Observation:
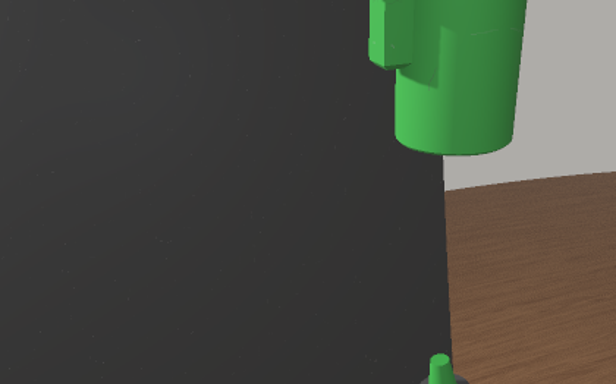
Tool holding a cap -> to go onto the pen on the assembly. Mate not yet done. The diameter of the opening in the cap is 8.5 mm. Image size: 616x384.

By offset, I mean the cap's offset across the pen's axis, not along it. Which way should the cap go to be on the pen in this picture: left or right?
left
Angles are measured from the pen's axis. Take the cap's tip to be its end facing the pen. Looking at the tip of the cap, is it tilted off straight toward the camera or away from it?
Away
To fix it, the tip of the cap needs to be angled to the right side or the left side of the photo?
It needs to be angled to the right side.
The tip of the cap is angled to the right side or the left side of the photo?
It is angled to the left side.
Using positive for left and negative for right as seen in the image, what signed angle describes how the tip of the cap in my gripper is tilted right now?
5°
